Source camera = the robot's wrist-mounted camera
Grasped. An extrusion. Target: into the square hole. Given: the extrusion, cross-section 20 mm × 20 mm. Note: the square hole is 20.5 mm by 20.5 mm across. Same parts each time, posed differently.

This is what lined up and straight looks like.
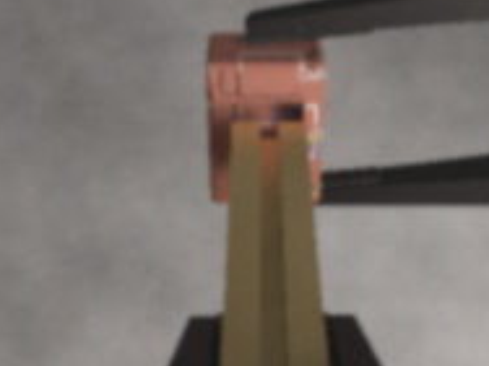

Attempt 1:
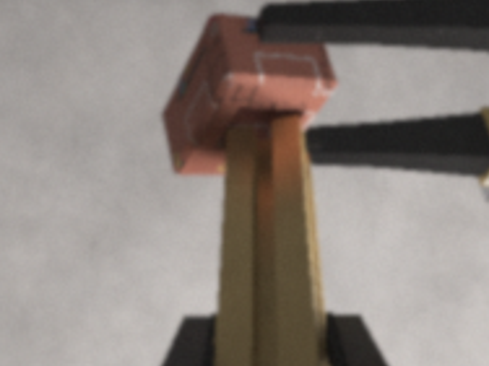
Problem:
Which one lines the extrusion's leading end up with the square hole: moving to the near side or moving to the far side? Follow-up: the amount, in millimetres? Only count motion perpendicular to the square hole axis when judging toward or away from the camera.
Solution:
near side, 2.9 mm

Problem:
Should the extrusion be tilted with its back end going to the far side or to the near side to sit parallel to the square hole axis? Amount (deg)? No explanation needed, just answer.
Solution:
far side, 28.5°

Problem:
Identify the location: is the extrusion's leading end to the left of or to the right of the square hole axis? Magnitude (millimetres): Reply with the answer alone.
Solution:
right, 1.4 mm

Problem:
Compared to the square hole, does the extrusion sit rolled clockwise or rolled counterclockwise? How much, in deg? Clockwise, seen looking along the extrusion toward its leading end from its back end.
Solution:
counterclockwise, 32.6°
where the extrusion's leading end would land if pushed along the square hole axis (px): (265, 133)
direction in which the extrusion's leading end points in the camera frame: [-0.01, -0.59, 0.81]
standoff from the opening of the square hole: 6.4 mm

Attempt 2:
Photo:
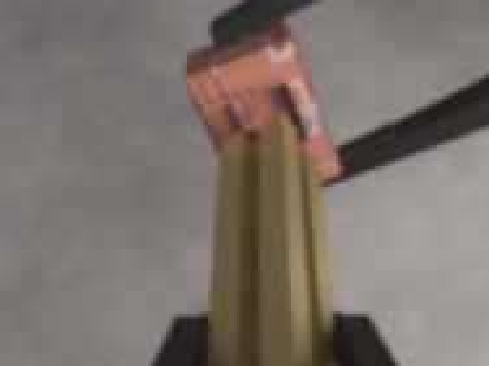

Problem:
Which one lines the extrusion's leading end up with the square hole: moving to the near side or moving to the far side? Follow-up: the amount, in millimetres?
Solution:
0.0 mm

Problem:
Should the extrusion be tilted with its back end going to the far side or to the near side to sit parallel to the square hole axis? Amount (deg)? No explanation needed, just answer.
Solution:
near side, 4.3°

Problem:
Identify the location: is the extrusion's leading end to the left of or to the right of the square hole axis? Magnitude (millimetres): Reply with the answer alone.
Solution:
left, 0.2 mm

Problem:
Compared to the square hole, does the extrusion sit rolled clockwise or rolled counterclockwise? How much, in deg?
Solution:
counterclockwise, 11.0°
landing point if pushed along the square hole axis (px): (265, 123)
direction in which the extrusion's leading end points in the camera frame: [-0.01, -0.59, 0.81]
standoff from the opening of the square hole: 18.3 mm

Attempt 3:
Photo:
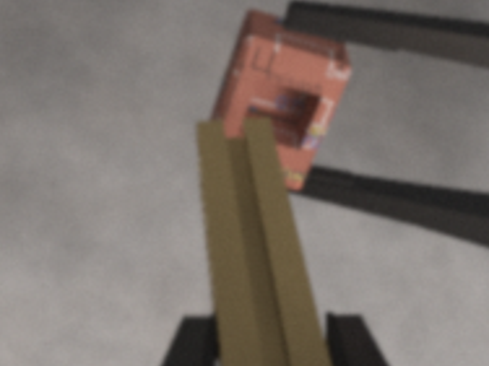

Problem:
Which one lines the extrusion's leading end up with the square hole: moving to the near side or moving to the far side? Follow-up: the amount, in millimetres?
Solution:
far side, 4.4 mm

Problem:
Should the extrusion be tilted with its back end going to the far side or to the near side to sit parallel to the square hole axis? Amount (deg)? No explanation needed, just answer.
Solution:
near side, 0.8°

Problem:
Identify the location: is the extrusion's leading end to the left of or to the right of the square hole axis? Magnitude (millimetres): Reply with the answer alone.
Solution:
left, 13.6 mm

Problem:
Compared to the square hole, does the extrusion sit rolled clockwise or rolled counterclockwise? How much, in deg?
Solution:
counterclockwise, 18.4°
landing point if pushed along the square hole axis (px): (235, 102)
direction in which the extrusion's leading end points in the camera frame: [-0.13, -0.60, 0.79]
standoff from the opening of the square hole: 27.2 mm

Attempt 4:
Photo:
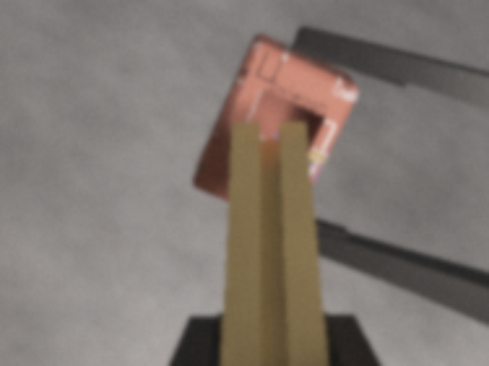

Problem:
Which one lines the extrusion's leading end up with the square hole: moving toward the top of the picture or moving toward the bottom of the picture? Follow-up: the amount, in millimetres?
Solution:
up, 2.3 mm

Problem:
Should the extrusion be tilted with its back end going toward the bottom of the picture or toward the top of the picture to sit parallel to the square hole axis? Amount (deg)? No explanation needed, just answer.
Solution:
up, 16.9°

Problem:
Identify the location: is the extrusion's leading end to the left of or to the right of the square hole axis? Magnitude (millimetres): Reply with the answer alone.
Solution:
left, 3.2 mm

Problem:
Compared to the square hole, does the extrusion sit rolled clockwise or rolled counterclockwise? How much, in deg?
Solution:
counterclockwise, 24.4°
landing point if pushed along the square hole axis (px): (268, 141)
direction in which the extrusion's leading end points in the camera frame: [-0.01, -0.59, 0.81]

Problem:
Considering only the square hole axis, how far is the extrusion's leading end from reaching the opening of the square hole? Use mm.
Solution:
Unclear when looking along the axis: probably 7 to 33 mm. A side view would settle it.

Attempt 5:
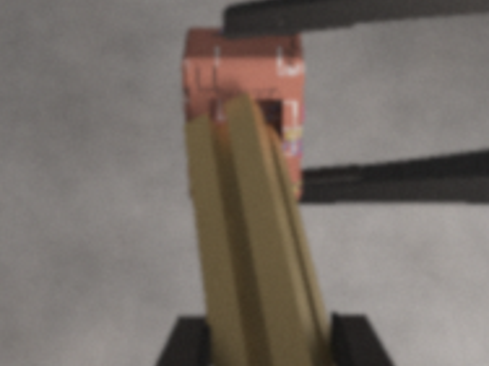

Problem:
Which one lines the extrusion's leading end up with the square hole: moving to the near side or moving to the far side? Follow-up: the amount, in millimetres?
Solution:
far side, 3.6 mm

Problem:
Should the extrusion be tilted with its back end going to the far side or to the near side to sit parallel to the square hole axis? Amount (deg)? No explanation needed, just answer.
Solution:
near side, 5.6°

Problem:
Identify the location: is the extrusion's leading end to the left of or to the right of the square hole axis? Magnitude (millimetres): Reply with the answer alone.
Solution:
left, 3.7 mm

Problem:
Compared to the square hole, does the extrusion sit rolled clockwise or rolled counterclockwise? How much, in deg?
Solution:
counterclockwise, 27.6°
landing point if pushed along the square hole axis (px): (233, 118)
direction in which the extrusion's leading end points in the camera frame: [-0.15, -0.66, 0.73]
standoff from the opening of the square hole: 8.1 mm

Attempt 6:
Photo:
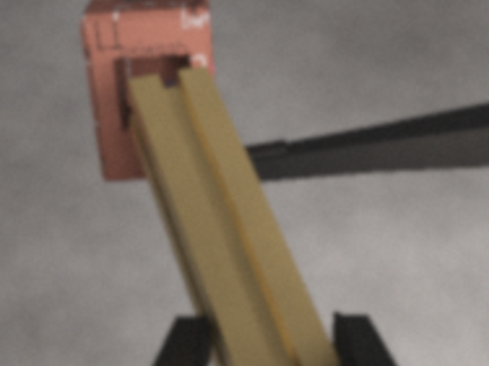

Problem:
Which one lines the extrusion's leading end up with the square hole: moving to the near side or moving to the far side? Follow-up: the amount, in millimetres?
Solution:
far side, 2.2 mm

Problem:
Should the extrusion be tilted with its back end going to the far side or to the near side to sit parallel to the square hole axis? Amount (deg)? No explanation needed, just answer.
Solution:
near side, 24.8°

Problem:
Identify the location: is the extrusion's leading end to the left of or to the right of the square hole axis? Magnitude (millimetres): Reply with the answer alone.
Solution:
right, 3.4 mm

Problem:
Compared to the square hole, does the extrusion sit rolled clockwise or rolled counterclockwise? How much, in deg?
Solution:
clockwise, 2.3°
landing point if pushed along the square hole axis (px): (169, 87)
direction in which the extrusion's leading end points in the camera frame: [-0.35, -0.78, 0.52]
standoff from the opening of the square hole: 10.3 mm
